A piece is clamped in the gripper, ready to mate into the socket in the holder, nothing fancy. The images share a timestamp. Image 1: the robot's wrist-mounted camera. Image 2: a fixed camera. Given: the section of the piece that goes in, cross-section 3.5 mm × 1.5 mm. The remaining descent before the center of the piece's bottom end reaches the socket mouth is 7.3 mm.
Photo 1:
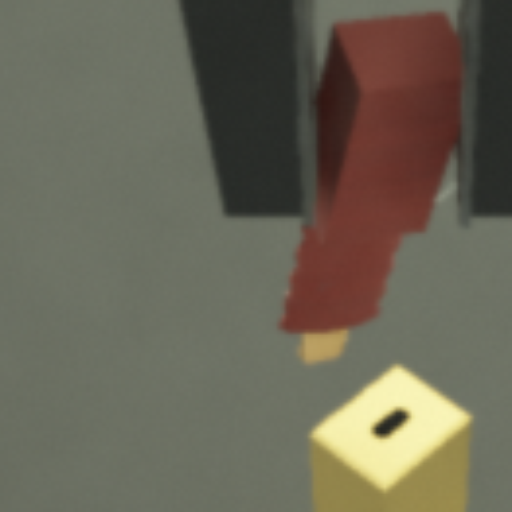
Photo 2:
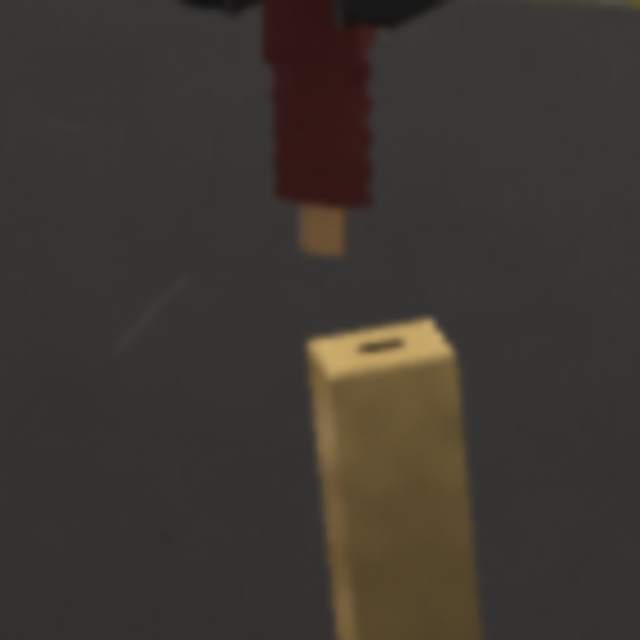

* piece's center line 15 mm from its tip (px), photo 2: (321, 91)
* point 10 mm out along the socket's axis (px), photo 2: (369, 231)
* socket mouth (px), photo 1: (390, 423)
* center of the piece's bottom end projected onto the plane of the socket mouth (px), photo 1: (322, 411)
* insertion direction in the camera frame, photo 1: [0.00, 0.60, 0.80]
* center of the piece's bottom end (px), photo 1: (319, 352)
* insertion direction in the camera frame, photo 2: [0.03, 0.95, 0.32]
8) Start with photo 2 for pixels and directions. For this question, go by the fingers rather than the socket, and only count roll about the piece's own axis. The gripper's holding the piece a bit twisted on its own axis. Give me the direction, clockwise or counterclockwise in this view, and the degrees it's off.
Counterclockwise, 19°
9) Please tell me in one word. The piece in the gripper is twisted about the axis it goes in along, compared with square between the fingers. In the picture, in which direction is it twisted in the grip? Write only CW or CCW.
CCW
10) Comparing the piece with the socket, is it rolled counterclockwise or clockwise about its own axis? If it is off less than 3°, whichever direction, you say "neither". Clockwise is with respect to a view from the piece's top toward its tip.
clockwise
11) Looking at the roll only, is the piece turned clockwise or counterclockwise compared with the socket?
clockwise
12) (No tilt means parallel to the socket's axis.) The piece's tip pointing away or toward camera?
away
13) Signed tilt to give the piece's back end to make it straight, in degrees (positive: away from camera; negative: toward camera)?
+13°
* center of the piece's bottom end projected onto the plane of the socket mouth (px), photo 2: (332, 332)
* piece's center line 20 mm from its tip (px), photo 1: (363, 196)
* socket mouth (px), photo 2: (380, 346)
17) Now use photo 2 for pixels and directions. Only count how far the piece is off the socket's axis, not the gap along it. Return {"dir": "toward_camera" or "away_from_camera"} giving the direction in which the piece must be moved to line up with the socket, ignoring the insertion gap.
{"dir": "toward_camera"}
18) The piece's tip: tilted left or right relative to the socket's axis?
left
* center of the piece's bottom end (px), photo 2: (323, 249)
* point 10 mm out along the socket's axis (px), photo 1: (391, 341)
